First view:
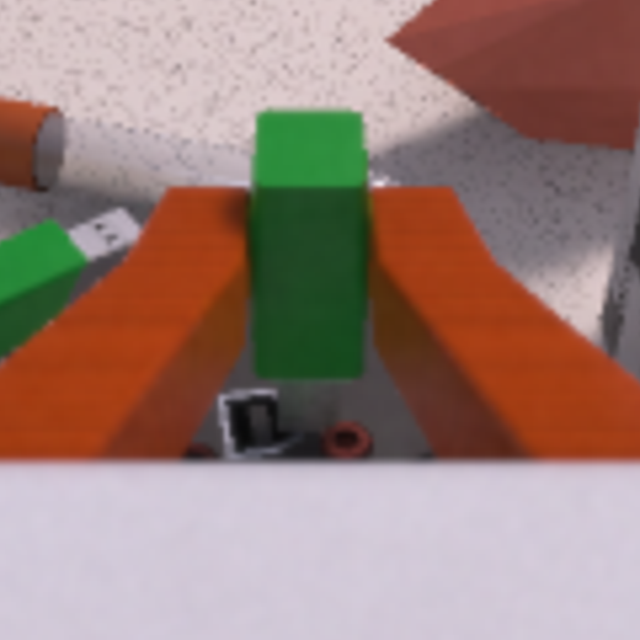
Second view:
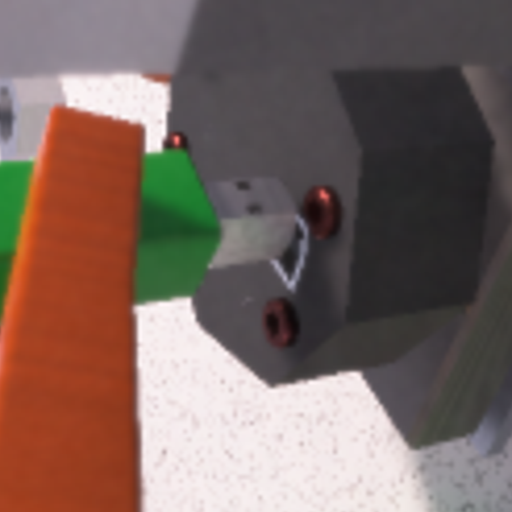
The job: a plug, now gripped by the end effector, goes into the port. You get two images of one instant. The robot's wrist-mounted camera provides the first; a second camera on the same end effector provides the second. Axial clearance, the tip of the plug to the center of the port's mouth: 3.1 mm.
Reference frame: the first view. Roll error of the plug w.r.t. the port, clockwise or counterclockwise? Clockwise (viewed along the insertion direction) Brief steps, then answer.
Across its tip, its midline runs from (277, 407) to (338, 407)
Matched to the port, that would run from (277, 411) to (338, 403)
So it's rolled about 10° clockwise
Final answer: Clockwise
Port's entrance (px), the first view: (260, 421)
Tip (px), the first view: (308, 407)
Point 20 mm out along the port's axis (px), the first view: (257, 305)
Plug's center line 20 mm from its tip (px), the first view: (308, 288)
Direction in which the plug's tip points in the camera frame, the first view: [0.00, 0.76, 0.65]
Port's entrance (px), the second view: (284, 237)
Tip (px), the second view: (280, 213)
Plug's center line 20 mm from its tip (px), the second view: (125, 229)
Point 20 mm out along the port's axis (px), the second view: (137, 255)
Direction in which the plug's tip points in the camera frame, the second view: [0.84, -0.02, 0.54]
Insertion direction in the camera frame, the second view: [0.84, -0.02, 0.54]
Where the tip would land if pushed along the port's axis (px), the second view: (301, 211)
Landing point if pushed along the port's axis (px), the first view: (308, 424)

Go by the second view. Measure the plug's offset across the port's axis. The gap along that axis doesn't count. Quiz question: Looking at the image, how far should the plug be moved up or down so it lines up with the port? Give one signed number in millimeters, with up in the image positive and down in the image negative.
-3.1 mm

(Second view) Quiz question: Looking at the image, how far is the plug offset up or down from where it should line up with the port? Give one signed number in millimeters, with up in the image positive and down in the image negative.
+3.1 mm

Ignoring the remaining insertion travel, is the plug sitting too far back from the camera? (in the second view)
No.

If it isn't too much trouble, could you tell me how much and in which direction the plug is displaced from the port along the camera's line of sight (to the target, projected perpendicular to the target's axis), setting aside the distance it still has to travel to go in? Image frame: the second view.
4.8 mm toward the camera
